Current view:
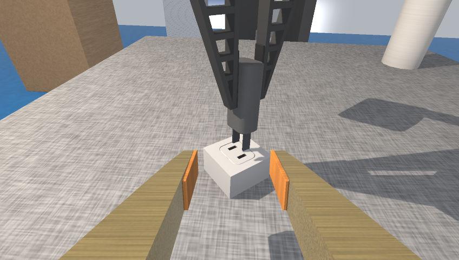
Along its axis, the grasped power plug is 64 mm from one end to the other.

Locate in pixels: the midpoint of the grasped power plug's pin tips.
(240, 145)
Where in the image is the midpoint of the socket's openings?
(237, 151)
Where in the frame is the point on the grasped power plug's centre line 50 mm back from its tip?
(244, 83)
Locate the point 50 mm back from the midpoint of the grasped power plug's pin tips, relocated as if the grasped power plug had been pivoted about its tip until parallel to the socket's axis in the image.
(244, 85)
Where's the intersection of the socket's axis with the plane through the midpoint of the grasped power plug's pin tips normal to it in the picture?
(237, 143)
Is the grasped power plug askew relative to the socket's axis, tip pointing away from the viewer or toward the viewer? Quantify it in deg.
Toward, 5°
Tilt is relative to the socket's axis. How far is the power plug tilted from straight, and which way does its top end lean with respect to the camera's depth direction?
5 degrees, top end away from the camera
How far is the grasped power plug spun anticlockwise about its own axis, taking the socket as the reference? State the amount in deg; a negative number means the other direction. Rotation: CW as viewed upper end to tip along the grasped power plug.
0
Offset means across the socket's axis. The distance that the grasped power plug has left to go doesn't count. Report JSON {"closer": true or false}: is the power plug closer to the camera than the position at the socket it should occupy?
{"closer": true}
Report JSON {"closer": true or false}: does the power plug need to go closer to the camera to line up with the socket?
{"closer": false}
